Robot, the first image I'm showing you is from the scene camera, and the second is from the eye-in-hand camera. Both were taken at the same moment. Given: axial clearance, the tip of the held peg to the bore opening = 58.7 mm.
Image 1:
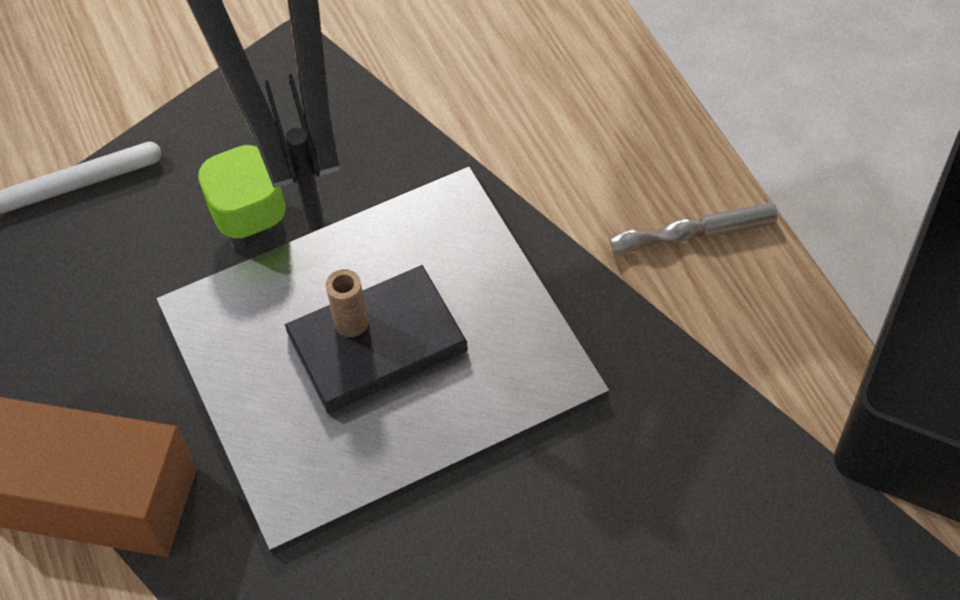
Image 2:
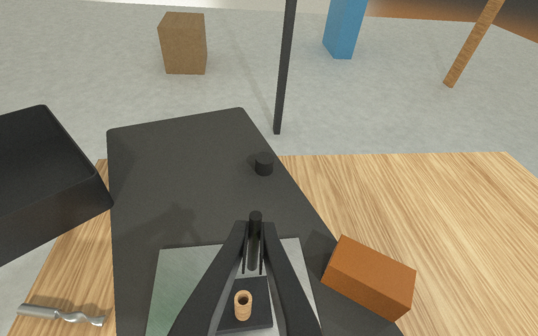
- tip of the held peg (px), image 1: (315, 222)
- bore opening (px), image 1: (343, 283)
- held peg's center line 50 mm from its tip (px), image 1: (300, 155)
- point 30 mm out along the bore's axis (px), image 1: (335, 247)
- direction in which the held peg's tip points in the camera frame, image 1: [0.02, 0.48, 0.88]
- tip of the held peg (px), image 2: (252, 266)
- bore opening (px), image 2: (243, 299)
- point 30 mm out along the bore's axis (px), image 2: (243, 285)
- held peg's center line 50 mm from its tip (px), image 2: (254, 227)
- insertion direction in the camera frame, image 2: [-0.07, 0.72, 0.69]
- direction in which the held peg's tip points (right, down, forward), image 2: [-0.08, 0.75, 0.65]
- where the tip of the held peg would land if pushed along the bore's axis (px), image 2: (250, 294)
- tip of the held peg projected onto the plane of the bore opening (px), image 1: (332, 294)
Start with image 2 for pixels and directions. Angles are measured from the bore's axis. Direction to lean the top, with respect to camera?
Toward the camera.
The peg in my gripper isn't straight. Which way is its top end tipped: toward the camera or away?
Away from the camera.
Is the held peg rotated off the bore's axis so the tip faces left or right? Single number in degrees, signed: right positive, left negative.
0
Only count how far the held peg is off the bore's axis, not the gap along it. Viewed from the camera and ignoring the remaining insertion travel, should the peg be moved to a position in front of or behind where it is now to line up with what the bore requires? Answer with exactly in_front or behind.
in_front
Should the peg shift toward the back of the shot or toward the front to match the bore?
Toward the front
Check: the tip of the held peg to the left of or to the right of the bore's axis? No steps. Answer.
right
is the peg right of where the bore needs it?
yes
